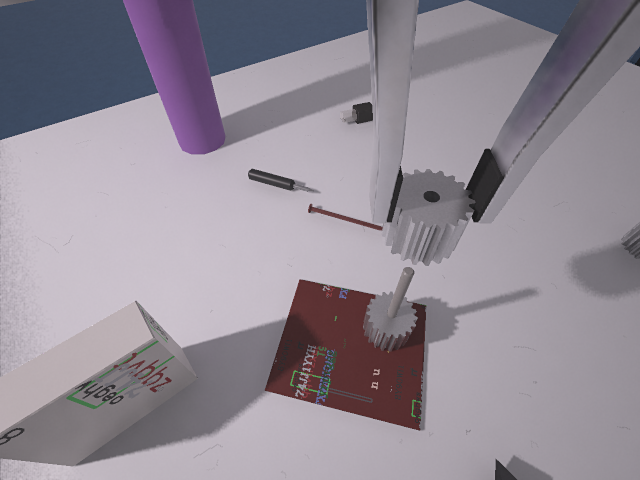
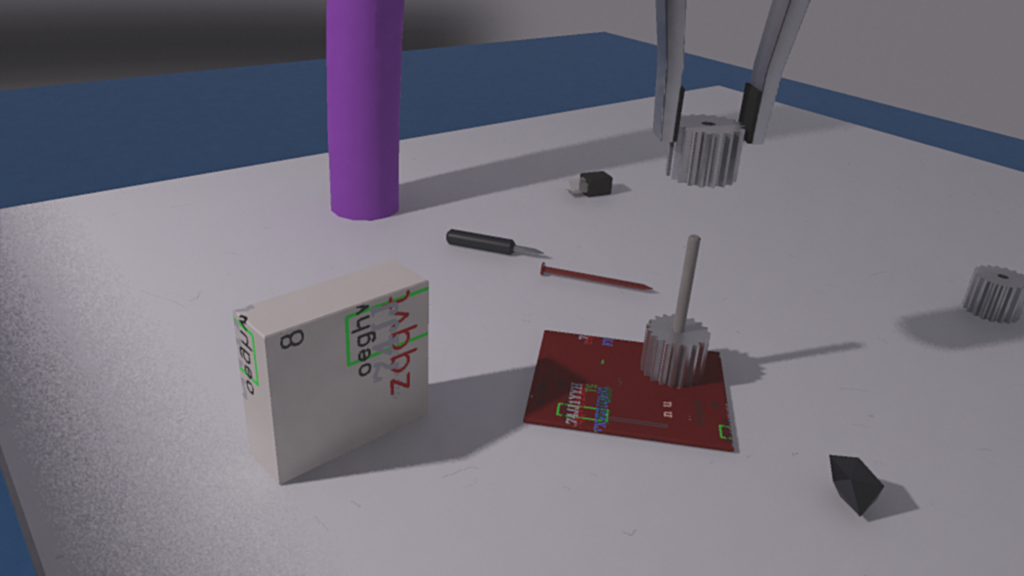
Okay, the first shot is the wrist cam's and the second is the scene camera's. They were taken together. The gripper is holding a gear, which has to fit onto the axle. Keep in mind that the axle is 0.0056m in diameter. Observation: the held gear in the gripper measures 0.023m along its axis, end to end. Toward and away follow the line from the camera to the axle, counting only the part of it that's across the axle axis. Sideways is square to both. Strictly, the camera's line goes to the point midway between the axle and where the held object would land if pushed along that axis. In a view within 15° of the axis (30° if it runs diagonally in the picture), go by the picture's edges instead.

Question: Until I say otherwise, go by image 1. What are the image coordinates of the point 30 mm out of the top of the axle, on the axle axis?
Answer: (424, 232)

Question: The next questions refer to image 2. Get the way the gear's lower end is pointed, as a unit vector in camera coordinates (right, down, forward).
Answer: [-0.04, 0.89, 0.45]

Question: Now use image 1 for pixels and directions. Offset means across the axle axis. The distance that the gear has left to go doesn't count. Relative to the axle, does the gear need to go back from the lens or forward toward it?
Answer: Back from the lens, 2 mm.

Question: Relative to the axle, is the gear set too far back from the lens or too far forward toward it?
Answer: Too far forward toward the lens, 2 mm.

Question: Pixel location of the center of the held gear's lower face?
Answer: (418, 235)

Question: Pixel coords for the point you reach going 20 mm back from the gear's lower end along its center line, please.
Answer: (430, 201)

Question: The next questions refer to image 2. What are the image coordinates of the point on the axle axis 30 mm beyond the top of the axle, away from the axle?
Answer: (706, 172)

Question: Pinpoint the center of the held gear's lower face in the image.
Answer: (700, 175)

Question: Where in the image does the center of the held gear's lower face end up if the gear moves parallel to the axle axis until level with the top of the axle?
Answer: (690, 237)

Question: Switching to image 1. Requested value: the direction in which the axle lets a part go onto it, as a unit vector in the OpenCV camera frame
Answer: [0.00, 0.60, 0.80]

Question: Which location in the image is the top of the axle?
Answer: (408, 270)

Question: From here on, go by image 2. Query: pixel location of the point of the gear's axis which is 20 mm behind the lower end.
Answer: (707, 129)

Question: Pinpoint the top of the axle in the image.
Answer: (694, 236)

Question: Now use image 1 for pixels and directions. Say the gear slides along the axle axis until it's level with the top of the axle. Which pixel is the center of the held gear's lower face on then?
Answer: (404, 272)

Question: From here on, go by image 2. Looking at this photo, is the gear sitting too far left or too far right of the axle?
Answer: It's sitting too far left.

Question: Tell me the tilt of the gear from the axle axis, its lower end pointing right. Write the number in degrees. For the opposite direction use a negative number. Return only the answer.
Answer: 1

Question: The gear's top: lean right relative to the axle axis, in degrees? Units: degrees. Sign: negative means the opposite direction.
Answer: -1
